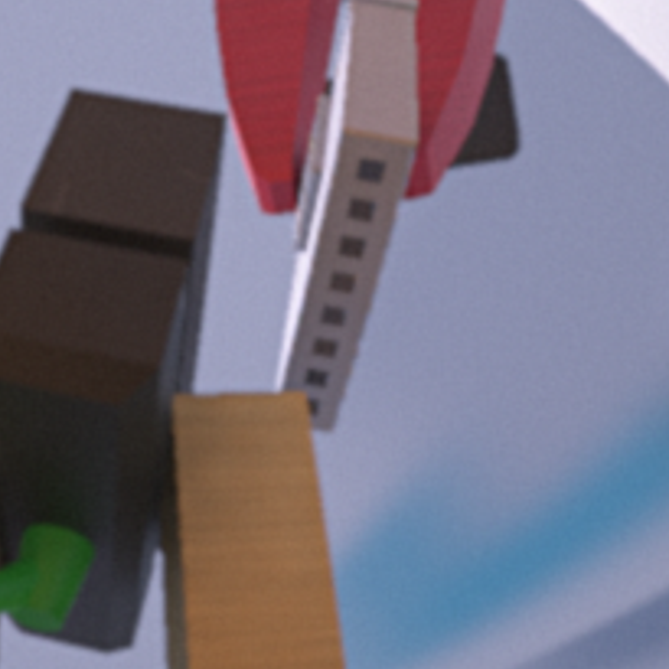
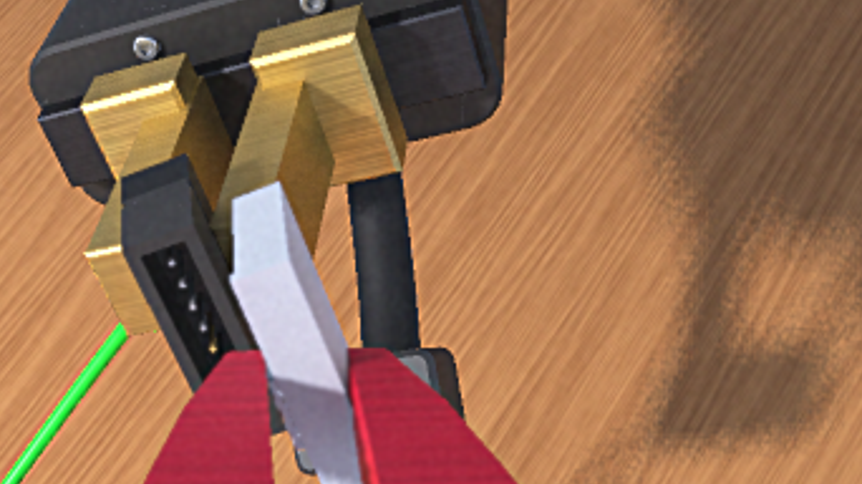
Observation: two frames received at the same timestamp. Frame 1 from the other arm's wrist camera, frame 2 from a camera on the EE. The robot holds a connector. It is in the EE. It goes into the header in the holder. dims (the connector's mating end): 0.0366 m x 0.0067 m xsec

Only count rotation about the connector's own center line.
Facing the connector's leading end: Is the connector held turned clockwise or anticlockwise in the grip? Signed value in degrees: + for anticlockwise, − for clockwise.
-21
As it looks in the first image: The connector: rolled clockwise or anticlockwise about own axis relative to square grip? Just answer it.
Clockwise
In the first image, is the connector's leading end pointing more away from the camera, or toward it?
Toward
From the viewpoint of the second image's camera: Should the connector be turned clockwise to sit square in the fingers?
Yes
